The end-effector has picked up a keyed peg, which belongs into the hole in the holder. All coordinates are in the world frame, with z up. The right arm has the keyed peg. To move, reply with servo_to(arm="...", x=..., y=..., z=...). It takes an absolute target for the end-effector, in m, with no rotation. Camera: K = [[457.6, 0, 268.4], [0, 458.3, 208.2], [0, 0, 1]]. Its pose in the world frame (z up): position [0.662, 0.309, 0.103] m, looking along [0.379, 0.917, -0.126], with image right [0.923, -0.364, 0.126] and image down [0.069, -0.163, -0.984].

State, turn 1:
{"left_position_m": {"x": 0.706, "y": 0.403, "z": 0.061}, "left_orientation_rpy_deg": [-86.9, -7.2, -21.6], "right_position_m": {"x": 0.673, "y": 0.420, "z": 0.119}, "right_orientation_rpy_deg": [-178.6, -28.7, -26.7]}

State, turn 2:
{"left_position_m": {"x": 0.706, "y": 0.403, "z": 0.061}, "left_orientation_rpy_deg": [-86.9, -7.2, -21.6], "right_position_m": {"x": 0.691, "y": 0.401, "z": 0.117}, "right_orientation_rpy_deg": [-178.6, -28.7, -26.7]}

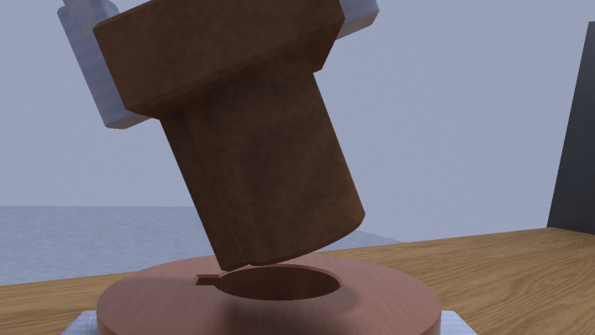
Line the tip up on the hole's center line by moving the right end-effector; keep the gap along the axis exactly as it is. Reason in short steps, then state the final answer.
Now at {"x": 0.691, "y": 0.401, "z": 0.117}
Move by {"x": -0.003, "y": 0.007, "z": -0.001}
x: 0.691 - 0.003 = 0.688
y: 0.401 + 0.007 = 0.408
z: 0.117 - 0.001 = 0.116
=> servo_to(arm="right", x=0.688, y=0.408, z=0.116)

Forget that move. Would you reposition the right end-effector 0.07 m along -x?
servo_to(arm="right", x=0.621, y=0.401, z=0.117)

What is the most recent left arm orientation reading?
[-86.9, -7.2, -21.6]
